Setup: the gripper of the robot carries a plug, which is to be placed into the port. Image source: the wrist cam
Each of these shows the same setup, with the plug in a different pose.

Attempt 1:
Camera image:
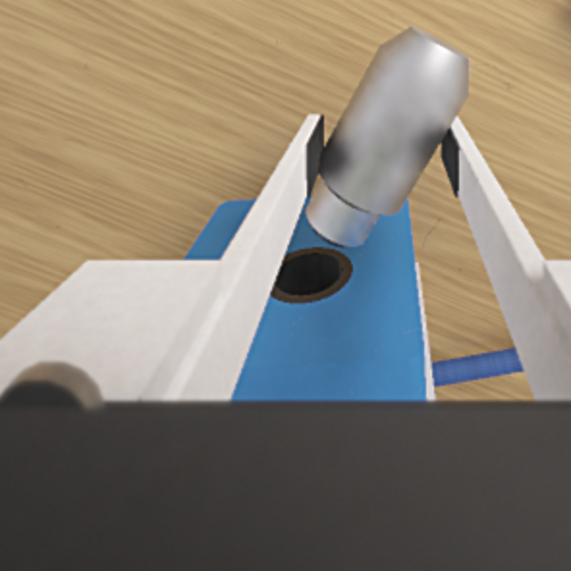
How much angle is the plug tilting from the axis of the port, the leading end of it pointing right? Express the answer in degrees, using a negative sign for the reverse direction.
-31
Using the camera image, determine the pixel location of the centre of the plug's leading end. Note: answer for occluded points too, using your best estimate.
x=331, y=230
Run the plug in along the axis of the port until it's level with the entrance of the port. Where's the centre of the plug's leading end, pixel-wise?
x=335, y=270

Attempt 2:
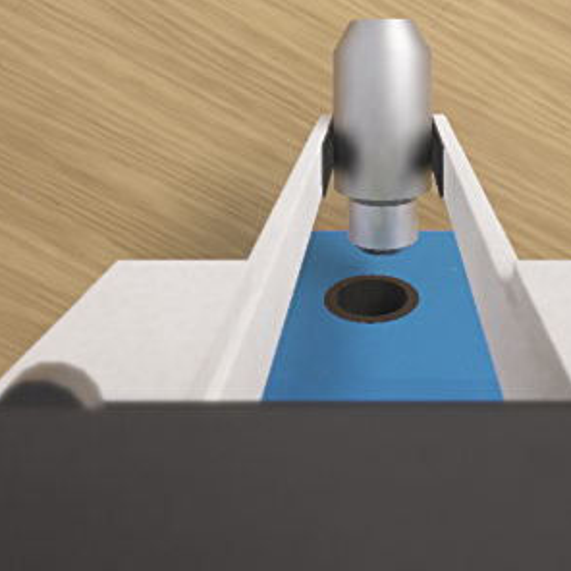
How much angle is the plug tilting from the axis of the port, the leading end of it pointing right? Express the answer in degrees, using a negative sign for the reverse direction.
0
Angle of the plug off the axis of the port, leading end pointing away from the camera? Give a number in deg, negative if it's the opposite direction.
0
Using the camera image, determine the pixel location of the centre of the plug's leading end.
x=382, y=245
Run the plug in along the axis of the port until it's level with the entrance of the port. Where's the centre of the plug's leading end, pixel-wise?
x=382, y=290

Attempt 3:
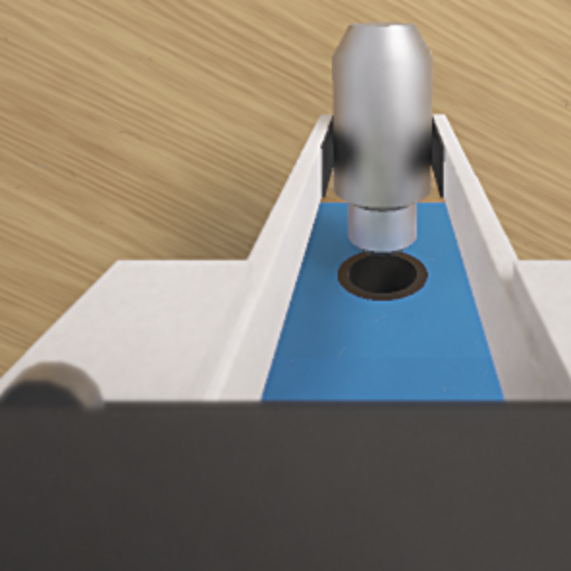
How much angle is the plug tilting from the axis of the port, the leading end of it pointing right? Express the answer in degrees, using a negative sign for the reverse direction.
0
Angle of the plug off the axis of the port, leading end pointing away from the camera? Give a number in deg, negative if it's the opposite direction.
0
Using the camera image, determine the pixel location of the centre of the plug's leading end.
x=382, y=243
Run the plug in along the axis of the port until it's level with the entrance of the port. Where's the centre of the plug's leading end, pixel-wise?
x=382, y=272

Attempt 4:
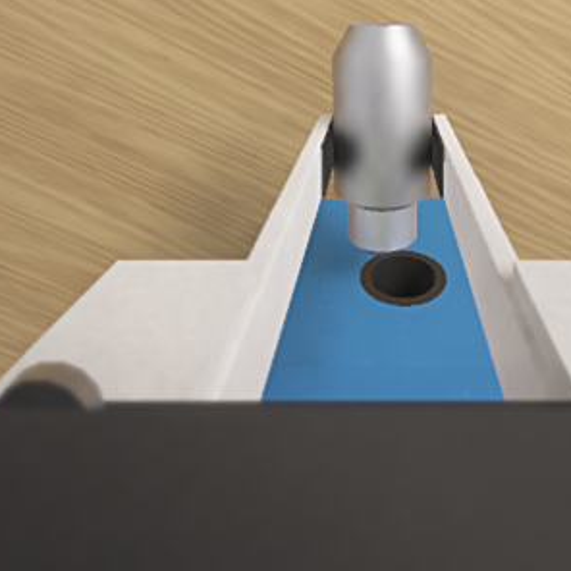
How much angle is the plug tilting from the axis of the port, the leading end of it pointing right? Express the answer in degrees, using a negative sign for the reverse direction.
0
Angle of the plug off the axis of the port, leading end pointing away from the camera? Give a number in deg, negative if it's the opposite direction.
-4
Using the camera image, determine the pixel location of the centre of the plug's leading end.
x=382, y=243
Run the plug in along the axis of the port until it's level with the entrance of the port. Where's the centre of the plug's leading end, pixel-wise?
x=382, y=284

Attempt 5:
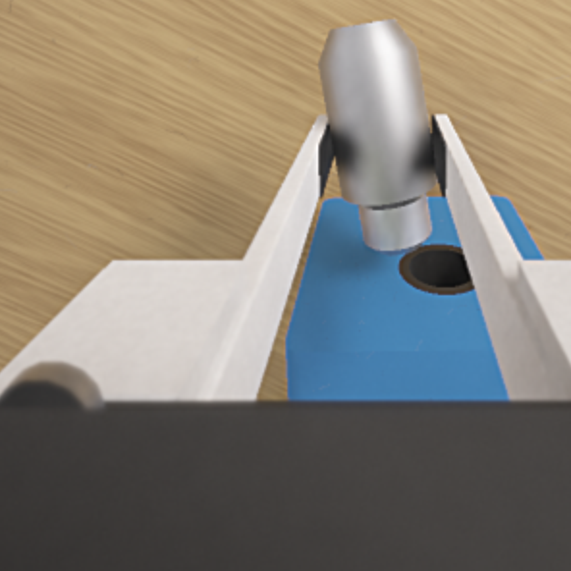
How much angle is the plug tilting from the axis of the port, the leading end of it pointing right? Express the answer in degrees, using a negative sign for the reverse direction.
+9
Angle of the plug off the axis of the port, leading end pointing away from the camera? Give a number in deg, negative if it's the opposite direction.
-4
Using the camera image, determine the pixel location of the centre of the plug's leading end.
x=399, y=243
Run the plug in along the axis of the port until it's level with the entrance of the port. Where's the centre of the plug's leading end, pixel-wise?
x=399, y=278

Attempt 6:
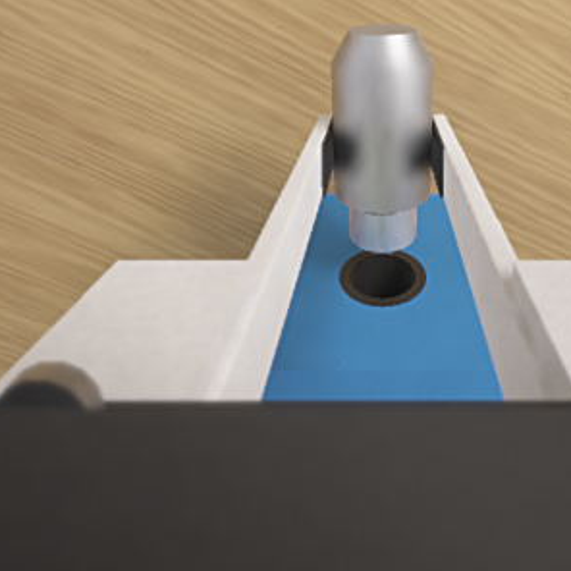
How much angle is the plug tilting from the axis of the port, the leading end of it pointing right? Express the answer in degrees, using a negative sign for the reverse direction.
0
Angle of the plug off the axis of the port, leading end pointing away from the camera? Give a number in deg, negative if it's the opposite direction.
0
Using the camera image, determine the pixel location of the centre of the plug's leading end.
x=382, y=240
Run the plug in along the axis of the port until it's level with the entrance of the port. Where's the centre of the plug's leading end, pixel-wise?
x=382, y=275

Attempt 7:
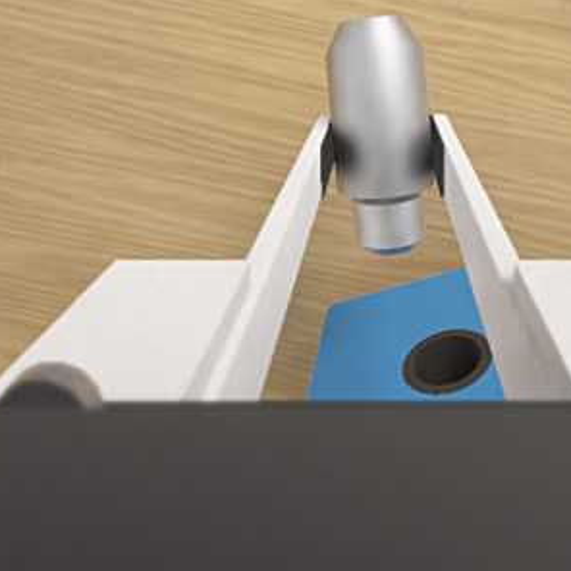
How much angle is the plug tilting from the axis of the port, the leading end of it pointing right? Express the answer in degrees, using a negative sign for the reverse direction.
-11
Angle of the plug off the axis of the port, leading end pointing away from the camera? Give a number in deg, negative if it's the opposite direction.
-1
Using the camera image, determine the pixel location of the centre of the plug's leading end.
x=391, y=245
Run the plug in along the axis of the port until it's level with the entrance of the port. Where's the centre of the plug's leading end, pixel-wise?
x=426, y=363

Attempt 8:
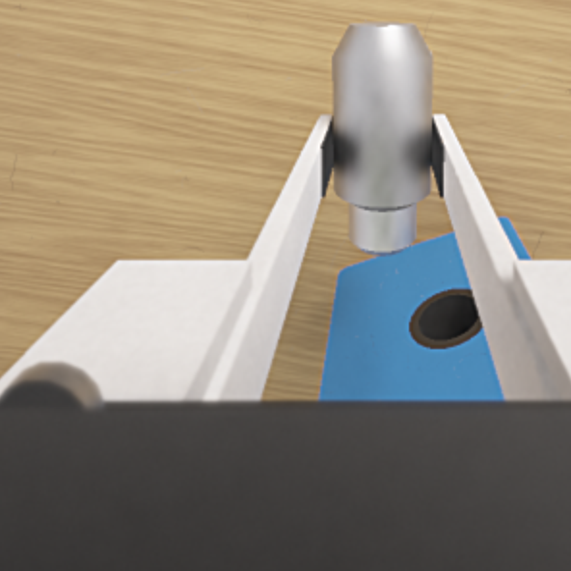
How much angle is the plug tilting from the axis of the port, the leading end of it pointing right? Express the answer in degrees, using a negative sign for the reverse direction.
-19
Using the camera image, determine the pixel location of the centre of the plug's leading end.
x=382, y=243
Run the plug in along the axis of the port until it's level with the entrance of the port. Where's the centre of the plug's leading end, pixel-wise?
x=420, y=345
